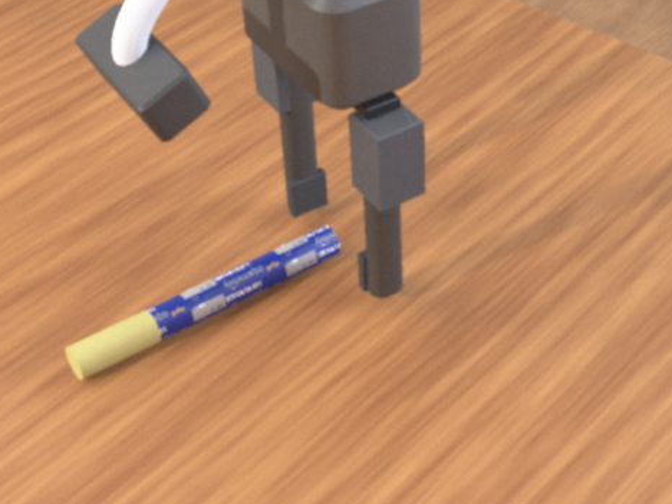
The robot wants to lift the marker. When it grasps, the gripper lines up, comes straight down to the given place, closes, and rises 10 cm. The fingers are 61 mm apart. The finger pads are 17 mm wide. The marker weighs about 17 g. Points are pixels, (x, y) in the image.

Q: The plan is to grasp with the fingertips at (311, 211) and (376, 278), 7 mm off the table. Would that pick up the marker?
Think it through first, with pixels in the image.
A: Way in: clear.
The fingers overlap it by 9 mm from their tips.
Width at the pads: 15 mm
Once gripped, the pads press on it head-on.
Weight: about 17 g
Center of mass: (207, 299), 69 mm horizontally from the middle of where it's gripped
The pads can hold that.
Answer: Yes
